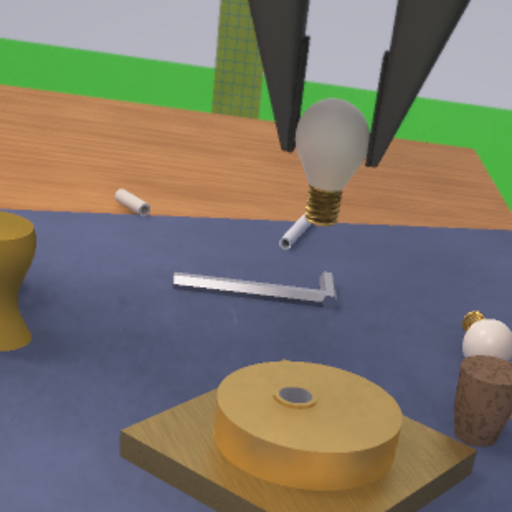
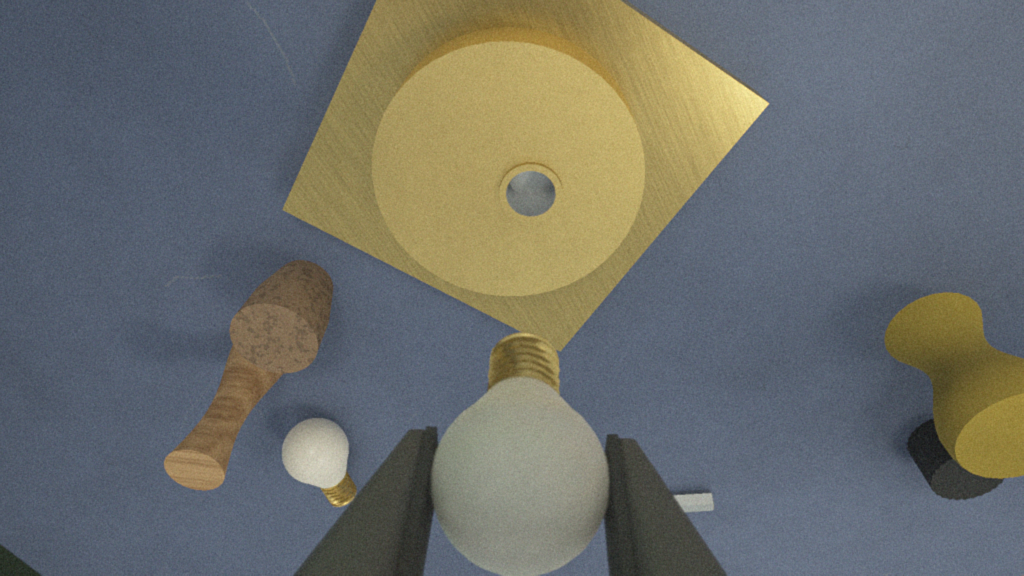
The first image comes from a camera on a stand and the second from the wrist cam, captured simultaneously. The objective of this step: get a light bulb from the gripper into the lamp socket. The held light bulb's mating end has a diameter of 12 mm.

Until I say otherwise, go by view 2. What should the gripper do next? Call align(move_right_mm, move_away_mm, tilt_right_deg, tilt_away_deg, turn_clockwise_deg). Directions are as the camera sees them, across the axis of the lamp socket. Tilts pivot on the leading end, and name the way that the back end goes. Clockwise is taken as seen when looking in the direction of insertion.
align(0.0, 0.0, 0, 0, 0)

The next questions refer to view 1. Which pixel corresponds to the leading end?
[320, 220]

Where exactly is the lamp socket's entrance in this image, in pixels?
[295, 395]

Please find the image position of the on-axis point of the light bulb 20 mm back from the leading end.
[329, 160]

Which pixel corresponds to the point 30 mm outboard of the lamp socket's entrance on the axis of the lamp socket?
[306, 320]

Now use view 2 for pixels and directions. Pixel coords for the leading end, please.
[524, 357]

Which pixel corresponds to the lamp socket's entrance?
[530, 194]

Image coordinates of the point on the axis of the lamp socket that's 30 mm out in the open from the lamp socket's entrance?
[528, 252]

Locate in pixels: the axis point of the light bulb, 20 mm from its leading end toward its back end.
[521, 444]

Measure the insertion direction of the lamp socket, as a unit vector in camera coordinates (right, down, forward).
[0.04, -0.55, 0.84]

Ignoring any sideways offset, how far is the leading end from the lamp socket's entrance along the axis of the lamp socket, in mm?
66.5 mm

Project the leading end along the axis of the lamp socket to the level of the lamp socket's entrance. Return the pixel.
[530, 194]

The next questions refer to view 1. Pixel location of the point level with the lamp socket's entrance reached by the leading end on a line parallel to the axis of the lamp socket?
[295, 395]
